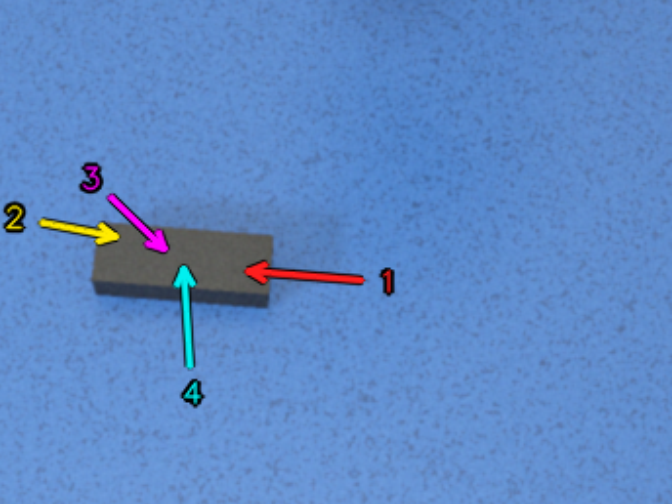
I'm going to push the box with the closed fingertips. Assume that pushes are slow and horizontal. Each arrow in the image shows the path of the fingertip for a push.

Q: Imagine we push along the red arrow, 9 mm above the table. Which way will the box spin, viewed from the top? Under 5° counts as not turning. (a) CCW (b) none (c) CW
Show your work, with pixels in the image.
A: The push goes from [361, 280] to [249, 271].
In the image, it goes mostly left.
The center of mass is at [184, 265].
The push's line passes through the center of mass.
Pushing left, through the center of mass, slides it with almost no turn.
Answer: b
